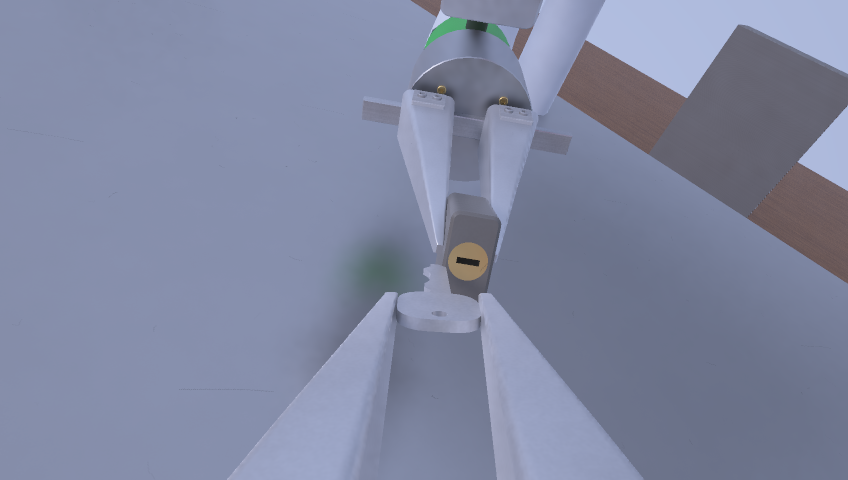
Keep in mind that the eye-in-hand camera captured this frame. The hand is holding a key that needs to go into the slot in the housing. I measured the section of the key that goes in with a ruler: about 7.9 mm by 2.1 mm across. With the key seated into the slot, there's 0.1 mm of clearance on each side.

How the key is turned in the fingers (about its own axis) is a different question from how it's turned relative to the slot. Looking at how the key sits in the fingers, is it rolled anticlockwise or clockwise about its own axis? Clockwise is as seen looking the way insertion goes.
Clockwise
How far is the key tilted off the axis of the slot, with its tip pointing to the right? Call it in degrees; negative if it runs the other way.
-1.4
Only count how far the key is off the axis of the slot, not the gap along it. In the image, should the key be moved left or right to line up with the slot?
Right
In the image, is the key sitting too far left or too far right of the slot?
Left
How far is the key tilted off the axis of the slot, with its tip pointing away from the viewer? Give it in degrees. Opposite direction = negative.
2.8
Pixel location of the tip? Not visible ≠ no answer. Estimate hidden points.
[433, 267]
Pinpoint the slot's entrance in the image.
[468, 261]
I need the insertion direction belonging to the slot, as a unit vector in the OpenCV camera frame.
[0.01, -0.26, 0.97]
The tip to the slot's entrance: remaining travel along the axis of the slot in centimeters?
0.5 cm
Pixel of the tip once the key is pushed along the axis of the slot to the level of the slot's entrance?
[433, 262]
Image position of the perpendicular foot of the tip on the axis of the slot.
[469, 266]
